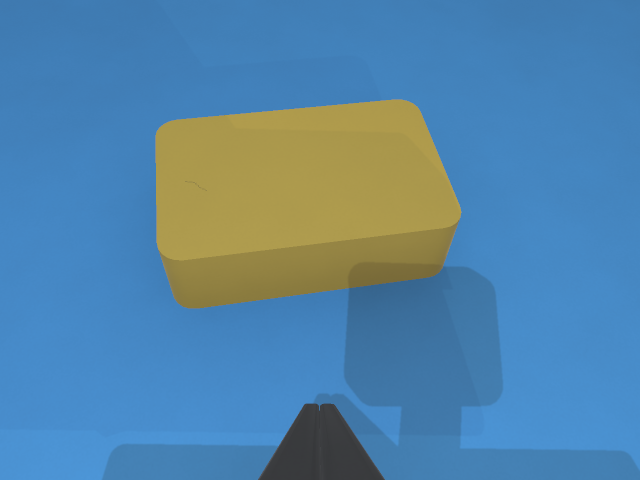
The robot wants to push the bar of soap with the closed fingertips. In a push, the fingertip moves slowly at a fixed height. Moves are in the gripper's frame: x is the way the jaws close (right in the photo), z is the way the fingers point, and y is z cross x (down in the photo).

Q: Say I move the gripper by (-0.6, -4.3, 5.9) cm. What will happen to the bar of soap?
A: It slides along with almost no turn.

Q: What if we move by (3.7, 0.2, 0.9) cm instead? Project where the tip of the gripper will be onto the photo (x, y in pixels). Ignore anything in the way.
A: (456, 403)

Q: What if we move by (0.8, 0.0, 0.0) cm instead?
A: (352, 413)

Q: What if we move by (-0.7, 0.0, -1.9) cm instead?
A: (288, 462)
